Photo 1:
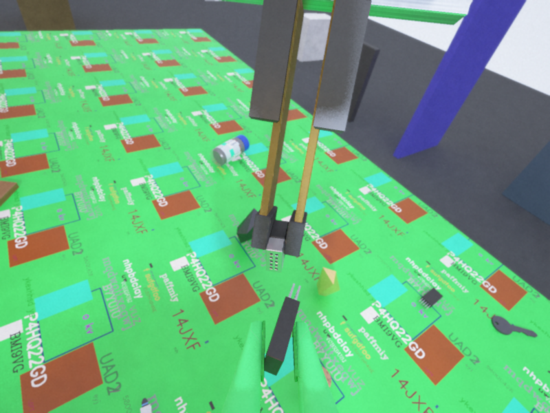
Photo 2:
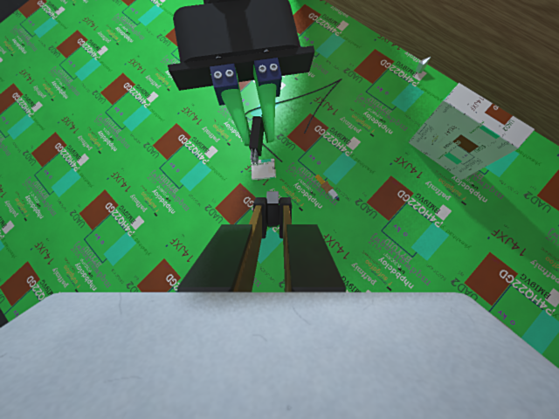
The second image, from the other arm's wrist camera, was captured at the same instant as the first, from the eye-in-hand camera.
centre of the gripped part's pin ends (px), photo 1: (294, 291)
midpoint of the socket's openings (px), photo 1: (273, 261)
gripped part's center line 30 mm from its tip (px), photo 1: (273, 361)
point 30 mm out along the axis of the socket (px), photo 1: (261, 314)
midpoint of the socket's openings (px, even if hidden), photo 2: (272, 193)
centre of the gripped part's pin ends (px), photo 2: (254, 162)
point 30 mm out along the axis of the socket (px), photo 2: (271, 153)
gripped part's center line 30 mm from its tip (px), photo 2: (258, 123)
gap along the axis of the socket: 0.021 m
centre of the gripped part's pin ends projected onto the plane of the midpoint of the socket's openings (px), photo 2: (254, 191)
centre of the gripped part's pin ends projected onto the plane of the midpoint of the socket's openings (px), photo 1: (299, 256)

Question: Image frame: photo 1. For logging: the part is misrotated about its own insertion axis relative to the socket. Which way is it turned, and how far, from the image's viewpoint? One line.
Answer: clockwise 10 degrees

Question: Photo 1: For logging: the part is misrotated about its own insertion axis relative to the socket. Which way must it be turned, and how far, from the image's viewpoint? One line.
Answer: counterclockwise 10 degrees

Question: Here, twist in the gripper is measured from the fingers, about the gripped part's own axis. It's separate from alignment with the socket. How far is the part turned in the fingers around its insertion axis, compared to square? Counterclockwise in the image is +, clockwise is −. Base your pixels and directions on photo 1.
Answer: -10°

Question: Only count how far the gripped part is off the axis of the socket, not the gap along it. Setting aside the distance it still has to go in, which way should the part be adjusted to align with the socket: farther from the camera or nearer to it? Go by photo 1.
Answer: Farther

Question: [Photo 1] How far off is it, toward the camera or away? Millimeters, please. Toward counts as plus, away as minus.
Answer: +8 mm

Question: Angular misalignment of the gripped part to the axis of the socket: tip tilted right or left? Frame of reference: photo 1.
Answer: right

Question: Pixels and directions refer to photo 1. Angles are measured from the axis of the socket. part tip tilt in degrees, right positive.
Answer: 7

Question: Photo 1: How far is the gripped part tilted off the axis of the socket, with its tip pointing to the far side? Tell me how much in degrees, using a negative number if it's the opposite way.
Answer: -3

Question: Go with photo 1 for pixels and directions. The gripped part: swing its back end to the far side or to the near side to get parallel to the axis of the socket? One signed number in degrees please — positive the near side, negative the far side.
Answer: 3

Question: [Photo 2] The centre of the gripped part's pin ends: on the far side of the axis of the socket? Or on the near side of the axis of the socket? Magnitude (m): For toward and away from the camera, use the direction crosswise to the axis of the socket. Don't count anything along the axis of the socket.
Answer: near side, 0.007 m

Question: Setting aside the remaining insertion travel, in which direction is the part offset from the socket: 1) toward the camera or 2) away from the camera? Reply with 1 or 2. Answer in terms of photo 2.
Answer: 1
